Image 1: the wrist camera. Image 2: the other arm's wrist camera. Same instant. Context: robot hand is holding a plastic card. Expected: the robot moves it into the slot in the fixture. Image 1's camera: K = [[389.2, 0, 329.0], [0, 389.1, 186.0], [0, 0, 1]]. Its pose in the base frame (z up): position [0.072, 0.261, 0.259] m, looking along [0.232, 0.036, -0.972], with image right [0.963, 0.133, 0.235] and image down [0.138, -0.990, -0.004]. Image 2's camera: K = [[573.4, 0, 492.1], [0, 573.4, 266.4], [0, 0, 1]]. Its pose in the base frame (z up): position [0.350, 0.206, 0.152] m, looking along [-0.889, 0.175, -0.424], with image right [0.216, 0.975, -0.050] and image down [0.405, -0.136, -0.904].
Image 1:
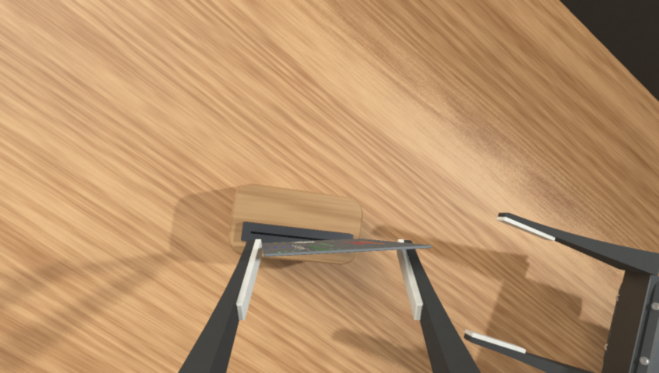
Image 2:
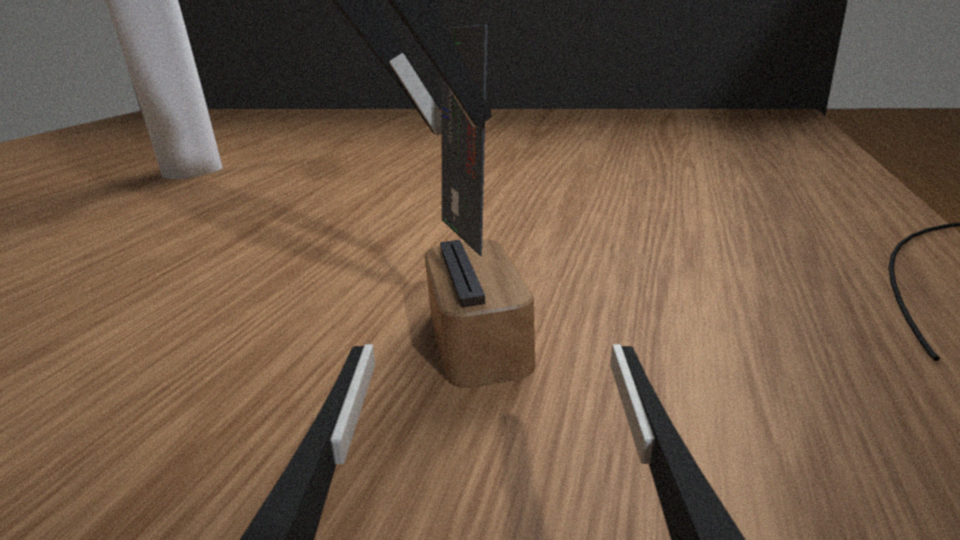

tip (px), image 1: [312, 241]
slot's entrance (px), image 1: [299, 237]
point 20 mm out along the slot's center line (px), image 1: [305, 242]
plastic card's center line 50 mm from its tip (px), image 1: [330, 245]
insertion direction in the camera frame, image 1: [-0.23, 0.00, 0.97]
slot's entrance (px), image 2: [460, 265]
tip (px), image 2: [459, 237]
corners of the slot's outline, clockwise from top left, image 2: [450, 245], [452, 244], [471, 290], [469, 291]
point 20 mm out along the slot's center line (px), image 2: [456, 225]
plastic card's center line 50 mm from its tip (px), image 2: [461, 121]
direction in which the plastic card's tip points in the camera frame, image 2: [-0.03, 0.94, 0.35]
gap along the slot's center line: 0.016 m
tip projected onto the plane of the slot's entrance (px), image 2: [462, 269]
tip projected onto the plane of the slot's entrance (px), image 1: [306, 237]
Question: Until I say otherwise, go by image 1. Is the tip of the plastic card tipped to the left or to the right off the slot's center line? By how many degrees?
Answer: right, 3 degrees
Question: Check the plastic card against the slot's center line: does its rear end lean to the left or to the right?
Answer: left
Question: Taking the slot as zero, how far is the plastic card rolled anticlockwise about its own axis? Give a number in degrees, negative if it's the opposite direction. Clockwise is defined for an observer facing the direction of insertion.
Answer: +9
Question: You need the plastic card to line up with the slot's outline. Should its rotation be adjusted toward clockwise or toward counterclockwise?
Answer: It should be adjusted toward clockwise.
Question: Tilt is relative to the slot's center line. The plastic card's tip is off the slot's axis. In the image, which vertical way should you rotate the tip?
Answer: Up
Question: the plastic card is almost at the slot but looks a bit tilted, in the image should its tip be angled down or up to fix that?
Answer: its tip should be angled up.
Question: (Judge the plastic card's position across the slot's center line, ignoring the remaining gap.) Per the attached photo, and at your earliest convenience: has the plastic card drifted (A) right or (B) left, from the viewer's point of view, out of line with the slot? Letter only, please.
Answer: A
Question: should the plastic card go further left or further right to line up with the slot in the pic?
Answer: further left
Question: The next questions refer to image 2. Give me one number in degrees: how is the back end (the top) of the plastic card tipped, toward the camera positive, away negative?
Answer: -4°
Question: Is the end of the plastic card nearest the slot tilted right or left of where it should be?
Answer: left
